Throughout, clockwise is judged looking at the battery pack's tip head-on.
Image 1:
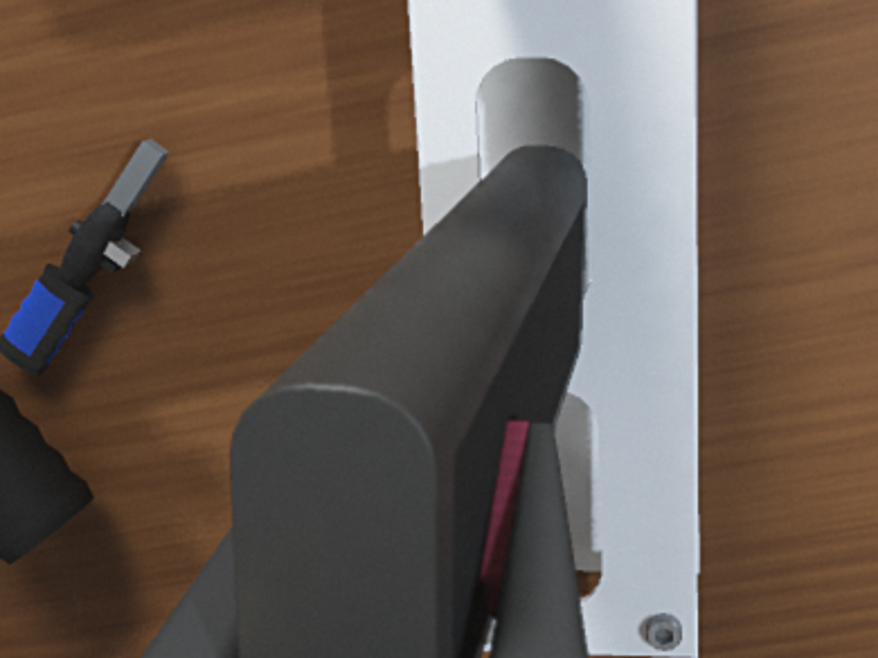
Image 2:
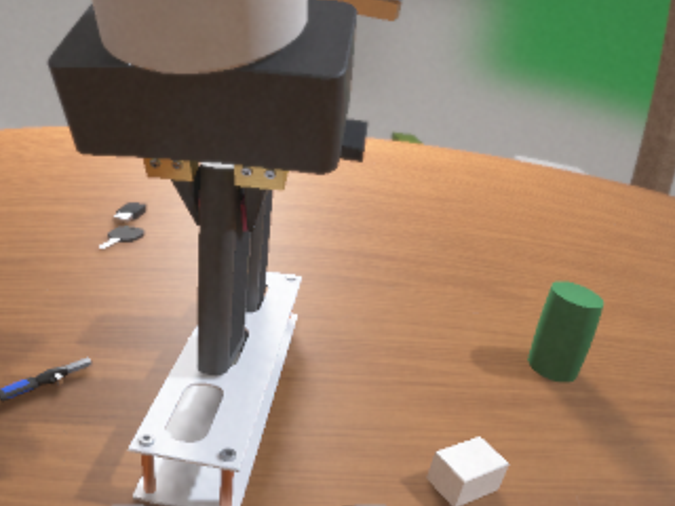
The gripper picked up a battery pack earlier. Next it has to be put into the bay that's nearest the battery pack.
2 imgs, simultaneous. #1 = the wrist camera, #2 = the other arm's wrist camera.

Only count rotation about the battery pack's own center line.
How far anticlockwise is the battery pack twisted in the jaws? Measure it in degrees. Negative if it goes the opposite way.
4
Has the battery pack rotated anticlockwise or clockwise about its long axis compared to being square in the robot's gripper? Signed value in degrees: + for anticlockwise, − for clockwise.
4
